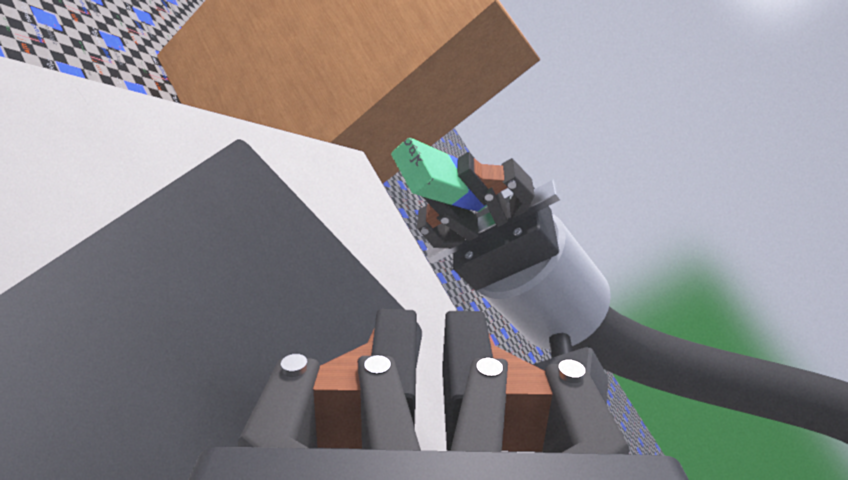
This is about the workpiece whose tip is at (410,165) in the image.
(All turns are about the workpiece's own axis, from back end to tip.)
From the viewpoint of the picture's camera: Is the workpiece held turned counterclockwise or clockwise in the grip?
Counterclockwise
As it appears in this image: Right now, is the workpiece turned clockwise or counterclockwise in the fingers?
Counterclockwise
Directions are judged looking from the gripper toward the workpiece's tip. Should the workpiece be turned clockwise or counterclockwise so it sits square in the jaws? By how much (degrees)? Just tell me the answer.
9° counterclockwise
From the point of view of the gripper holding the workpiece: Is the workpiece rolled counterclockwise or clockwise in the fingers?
Clockwise
